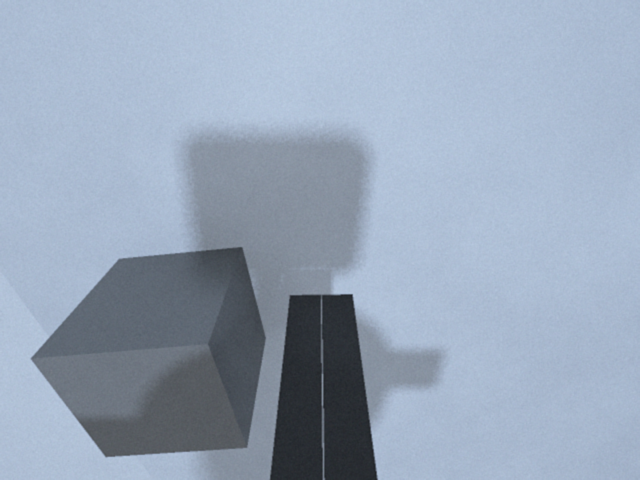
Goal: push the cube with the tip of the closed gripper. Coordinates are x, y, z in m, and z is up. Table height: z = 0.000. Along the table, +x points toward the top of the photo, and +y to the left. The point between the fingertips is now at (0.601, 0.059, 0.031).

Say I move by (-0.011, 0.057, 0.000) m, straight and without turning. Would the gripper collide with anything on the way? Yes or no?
Yes
